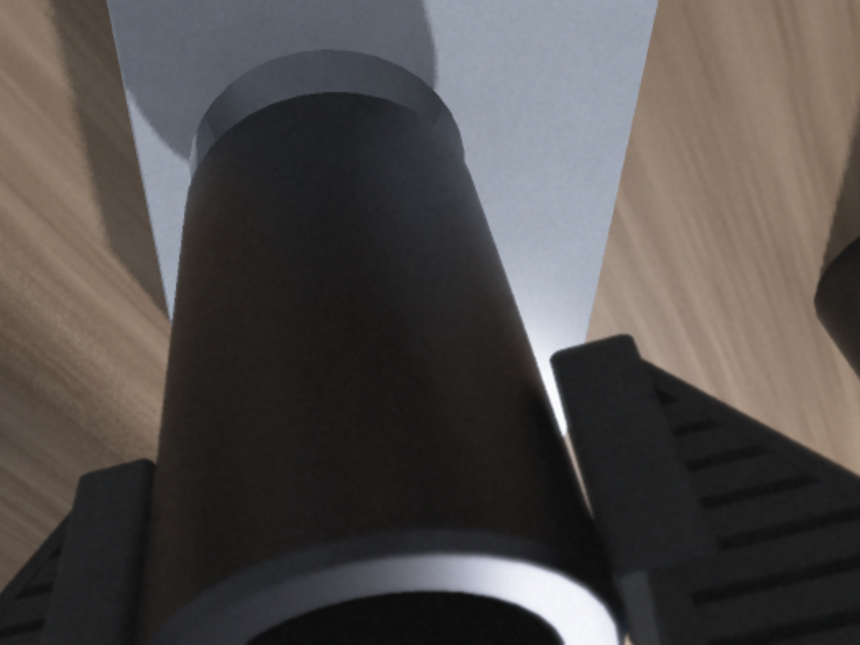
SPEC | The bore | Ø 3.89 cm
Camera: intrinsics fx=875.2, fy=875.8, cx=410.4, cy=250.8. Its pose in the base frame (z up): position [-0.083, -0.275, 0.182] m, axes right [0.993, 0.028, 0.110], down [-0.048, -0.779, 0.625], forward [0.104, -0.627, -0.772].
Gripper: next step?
It's lined up and straight, so slide it straight in.
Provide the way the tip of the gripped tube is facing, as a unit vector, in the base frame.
[-0.03, -0.02, -1.00]
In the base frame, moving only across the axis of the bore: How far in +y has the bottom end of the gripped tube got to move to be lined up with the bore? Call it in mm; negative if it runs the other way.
0
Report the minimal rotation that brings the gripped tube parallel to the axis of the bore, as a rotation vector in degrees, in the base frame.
[1, -2, 0]
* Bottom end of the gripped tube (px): [333, 222]
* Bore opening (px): [329, 175]
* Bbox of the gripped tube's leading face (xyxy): [184, 92, 475, 329]
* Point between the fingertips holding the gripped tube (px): [365, 443]
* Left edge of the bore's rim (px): [191, 184]
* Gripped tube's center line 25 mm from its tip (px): [349, 353]
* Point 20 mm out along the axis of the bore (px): [336, 265]
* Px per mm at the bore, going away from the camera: 5.9
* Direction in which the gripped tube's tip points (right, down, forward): [-0.14, -0.61, 0.78]
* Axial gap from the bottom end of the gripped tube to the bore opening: 11 mm
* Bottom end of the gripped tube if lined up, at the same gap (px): [333, 221]
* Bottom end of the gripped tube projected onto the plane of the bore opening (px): [330, 176]
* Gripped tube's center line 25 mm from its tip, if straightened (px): [343, 357]
